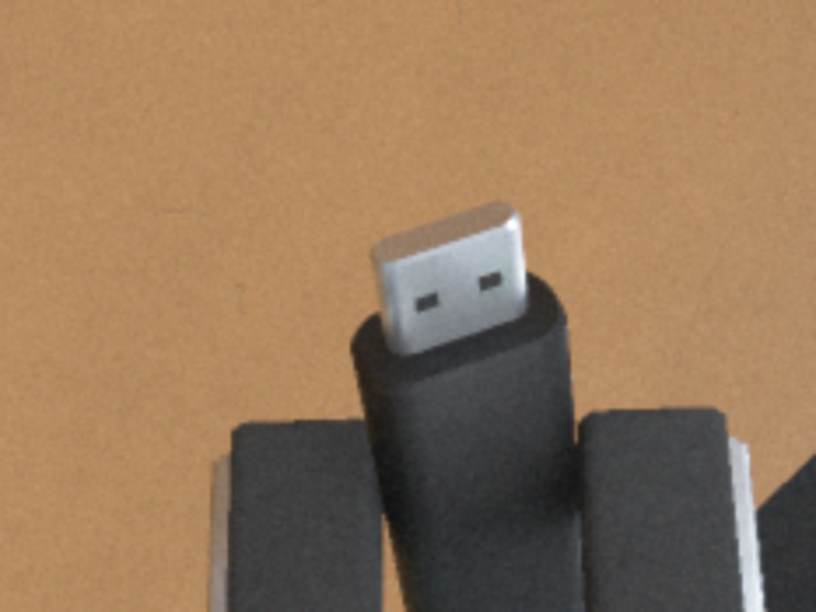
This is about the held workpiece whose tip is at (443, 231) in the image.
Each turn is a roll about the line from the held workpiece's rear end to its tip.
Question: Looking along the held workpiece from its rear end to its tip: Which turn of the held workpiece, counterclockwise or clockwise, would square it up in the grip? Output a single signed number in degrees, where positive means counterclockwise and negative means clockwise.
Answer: +20

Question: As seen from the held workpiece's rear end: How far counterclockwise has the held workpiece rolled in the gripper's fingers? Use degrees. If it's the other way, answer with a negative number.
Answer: -20

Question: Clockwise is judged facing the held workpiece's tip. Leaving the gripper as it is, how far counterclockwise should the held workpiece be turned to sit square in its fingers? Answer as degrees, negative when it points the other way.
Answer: -20

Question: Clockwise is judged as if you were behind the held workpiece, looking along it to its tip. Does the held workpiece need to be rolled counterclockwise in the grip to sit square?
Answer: yes
